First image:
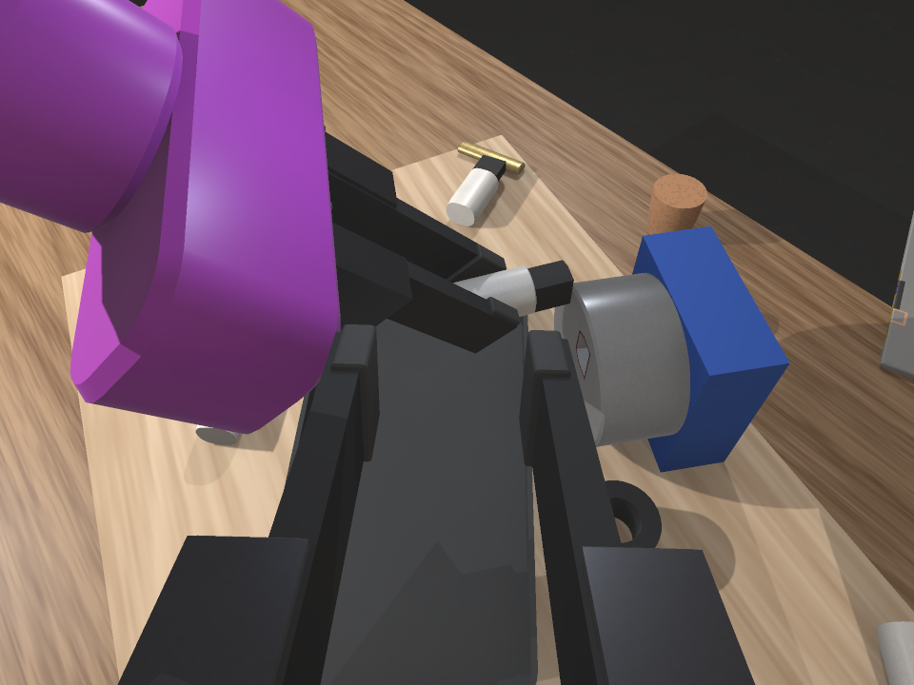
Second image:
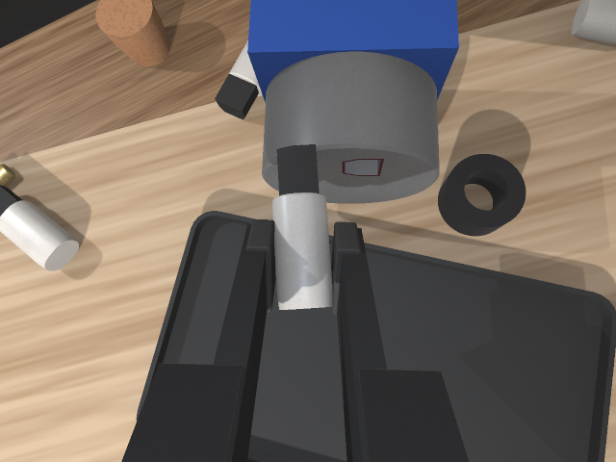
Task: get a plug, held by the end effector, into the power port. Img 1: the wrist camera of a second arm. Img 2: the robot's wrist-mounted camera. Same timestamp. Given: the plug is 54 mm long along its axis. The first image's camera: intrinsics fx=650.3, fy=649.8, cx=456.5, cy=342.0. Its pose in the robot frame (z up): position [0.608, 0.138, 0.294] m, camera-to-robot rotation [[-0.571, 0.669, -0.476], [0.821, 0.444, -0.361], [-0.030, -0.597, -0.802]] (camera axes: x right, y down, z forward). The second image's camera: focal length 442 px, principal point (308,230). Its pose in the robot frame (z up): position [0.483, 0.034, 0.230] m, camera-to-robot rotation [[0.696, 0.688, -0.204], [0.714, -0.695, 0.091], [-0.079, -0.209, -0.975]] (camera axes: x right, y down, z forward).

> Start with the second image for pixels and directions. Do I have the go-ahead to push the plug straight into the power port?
No. Tilt the plug's back end 5.1 degrees to the left and 2.8 degrees nearer to the camera, pivoting on its tip. Twist it 5.3 degrees anticlockwise, as seen from its back end. Move the plug 25 mm to the right and 21 mm further from the camera. Then guide it straight in.
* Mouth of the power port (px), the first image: (582,353)
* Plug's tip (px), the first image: (567,280)
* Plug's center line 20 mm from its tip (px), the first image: (522,291)
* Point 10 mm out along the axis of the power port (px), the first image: (560,356)
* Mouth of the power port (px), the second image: (362,167)
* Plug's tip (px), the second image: (296,153)
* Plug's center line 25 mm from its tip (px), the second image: (300,223)
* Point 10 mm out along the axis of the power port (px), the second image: (362,191)
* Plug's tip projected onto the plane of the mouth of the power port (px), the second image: (296,146)
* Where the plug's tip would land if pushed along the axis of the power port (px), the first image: (573,279)

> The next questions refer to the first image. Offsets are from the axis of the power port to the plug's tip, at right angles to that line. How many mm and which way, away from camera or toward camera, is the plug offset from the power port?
3 mm toward the camera.

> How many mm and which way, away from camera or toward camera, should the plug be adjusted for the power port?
3 mm away from the camera.
